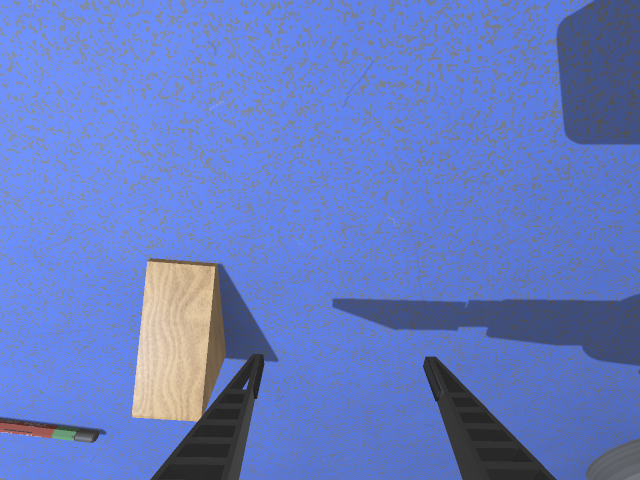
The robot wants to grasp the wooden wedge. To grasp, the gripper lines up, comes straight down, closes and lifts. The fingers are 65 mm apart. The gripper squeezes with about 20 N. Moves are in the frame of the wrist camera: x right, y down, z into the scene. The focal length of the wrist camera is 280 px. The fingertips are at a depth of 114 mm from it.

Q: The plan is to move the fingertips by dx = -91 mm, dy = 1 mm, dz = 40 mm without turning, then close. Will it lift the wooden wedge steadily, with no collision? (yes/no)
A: yes

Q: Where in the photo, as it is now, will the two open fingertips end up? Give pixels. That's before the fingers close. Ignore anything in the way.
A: [113, 329] and [231, 331]

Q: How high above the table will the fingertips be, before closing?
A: 6 mm
